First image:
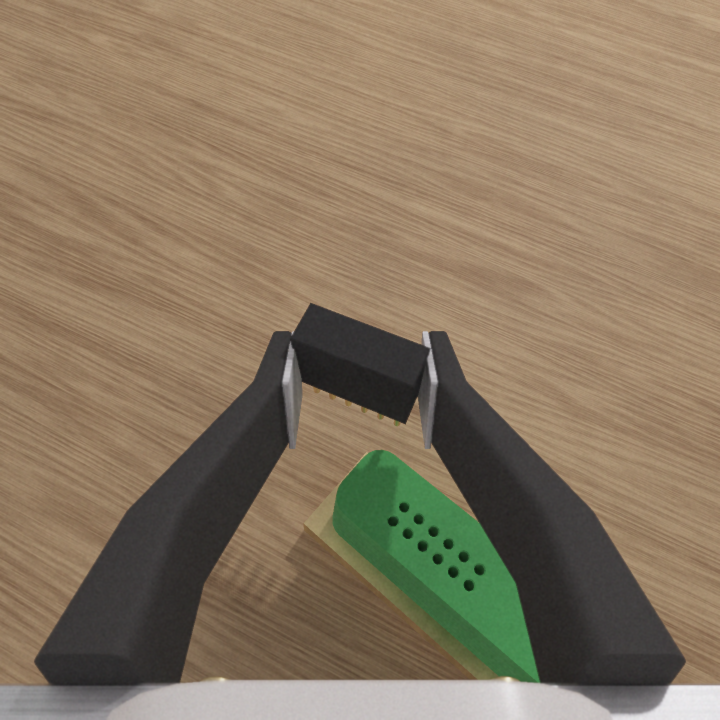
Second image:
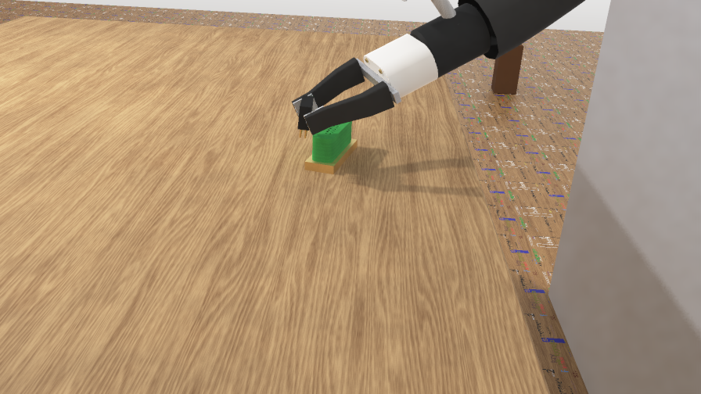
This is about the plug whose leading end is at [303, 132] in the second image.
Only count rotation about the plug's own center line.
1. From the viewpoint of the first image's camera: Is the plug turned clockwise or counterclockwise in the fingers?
clockwise
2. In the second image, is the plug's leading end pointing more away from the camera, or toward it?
away
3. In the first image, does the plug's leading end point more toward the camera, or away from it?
away
